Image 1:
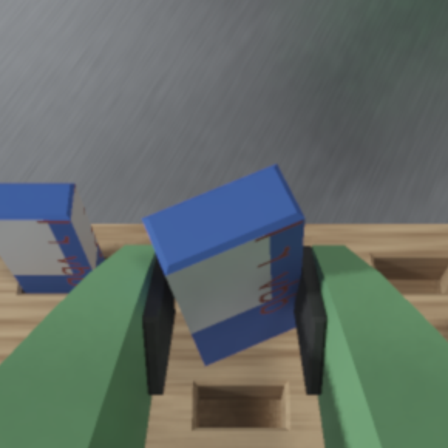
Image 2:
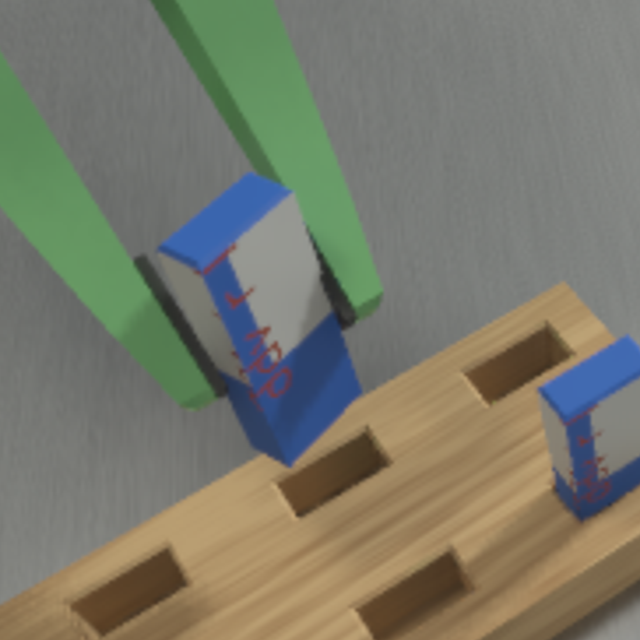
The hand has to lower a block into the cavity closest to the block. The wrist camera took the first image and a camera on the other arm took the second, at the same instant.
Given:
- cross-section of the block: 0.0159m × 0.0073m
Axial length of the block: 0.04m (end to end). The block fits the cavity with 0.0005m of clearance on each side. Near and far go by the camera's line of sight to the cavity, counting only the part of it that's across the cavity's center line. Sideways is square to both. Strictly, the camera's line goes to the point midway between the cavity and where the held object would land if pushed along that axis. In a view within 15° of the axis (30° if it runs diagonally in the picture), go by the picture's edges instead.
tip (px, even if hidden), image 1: (242, 328)
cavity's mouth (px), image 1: (241, 405)
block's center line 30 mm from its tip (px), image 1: (228, 252)
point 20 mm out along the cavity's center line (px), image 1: (242, 372)
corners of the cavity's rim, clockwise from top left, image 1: (196, 384), (285, 384), (286, 427), (195, 427)
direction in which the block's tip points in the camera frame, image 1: [0.06, 0.33, 0.94]
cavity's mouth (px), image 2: (331, 472)
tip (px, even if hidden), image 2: (309, 422)
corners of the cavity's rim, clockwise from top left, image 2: (274, 481), (364, 429), (388, 463), (297, 517)
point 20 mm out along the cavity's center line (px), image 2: (296, 405)
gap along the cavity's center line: 23.4 mm
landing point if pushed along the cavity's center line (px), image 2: (349, 500)
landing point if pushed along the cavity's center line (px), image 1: (241, 372)

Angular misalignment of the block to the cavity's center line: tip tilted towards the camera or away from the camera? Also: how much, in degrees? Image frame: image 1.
away, 4 degrees

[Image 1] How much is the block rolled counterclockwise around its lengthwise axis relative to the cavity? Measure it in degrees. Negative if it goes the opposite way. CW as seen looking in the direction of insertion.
23

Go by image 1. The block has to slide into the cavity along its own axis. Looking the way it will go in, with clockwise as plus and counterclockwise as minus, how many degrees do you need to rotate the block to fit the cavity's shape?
+23°

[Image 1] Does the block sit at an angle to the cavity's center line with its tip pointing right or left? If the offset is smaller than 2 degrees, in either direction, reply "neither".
right

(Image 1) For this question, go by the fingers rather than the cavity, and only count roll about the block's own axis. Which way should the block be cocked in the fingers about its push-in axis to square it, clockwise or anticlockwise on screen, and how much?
clockwise, 23°

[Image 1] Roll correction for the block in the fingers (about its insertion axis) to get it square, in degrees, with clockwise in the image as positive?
23°

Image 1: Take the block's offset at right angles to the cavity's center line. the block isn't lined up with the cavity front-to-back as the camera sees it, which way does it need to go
forward, toward the camera

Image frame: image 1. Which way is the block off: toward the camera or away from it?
Away from the camera, 6.4 mm.

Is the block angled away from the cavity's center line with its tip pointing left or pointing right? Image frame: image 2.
left

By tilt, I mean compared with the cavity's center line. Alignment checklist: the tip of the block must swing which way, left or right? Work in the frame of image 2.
right

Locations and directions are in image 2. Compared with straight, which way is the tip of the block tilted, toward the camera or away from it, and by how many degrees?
Toward the camera, 4°

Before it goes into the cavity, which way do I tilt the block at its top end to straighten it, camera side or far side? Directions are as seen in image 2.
Camera side
